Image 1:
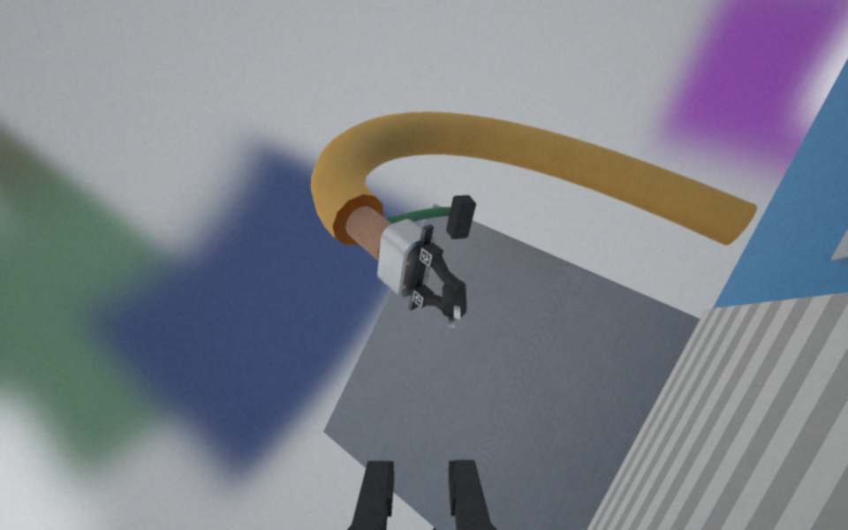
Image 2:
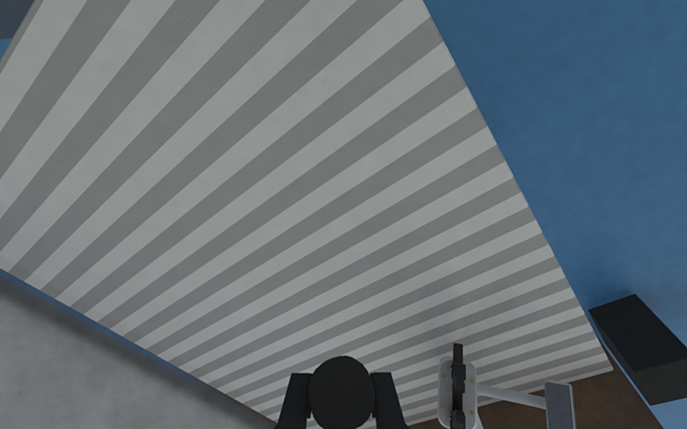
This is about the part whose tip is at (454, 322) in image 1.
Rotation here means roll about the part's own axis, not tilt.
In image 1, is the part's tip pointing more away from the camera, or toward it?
toward
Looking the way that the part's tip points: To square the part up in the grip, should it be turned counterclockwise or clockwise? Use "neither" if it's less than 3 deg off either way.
clockwise
